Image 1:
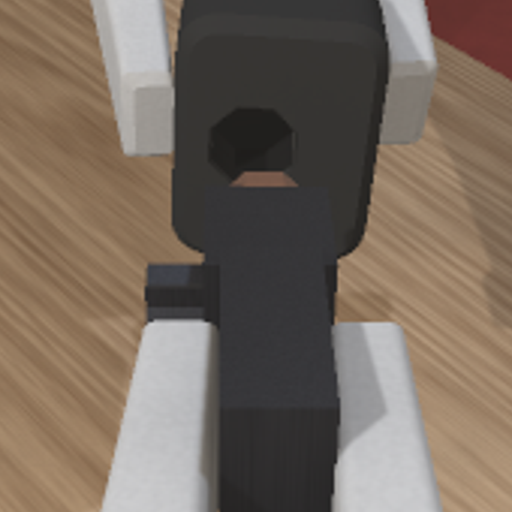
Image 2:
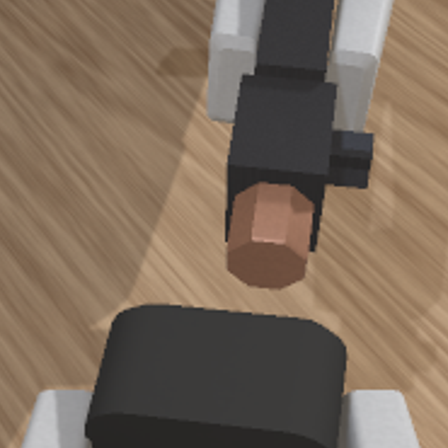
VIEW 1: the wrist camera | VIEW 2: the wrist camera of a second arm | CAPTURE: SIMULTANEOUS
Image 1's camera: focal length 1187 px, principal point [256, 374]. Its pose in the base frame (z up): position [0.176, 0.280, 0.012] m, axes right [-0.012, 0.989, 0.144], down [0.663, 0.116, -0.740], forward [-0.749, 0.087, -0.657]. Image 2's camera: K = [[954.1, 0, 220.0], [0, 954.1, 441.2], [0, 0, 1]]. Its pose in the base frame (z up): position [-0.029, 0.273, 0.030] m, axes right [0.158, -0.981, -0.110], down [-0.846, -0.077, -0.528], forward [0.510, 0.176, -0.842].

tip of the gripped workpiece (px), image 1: [263, 210]
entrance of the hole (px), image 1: [252, 147]
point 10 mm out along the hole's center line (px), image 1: [252, 187]
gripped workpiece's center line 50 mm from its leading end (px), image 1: [276, 492]
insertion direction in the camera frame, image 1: [0.01, -0.64, 0.77]
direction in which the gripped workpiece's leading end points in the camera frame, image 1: [-0.02, -0.60, 0.80]
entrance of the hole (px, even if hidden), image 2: [256, 389]
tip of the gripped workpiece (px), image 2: [265, 266]
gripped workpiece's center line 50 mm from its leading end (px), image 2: [301, 8]
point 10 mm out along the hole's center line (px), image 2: [267, 325]
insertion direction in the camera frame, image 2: [-0.15, 0.86, -0.49]
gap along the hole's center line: 18 mm
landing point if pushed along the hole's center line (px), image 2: [246, 379]
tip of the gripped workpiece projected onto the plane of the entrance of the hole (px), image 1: [263, 135]
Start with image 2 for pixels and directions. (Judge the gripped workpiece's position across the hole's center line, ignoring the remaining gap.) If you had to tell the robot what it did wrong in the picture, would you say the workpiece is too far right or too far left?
I'd say it's too far left.
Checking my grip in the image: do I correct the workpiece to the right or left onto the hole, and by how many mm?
Right, 1 mm
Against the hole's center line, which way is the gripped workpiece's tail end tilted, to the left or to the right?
left
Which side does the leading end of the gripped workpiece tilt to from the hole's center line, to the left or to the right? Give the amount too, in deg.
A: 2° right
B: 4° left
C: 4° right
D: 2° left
A
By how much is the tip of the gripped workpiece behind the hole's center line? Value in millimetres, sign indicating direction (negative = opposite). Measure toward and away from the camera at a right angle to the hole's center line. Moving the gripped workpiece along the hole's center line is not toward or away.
-2
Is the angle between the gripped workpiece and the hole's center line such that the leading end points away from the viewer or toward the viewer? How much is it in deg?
away, 3°
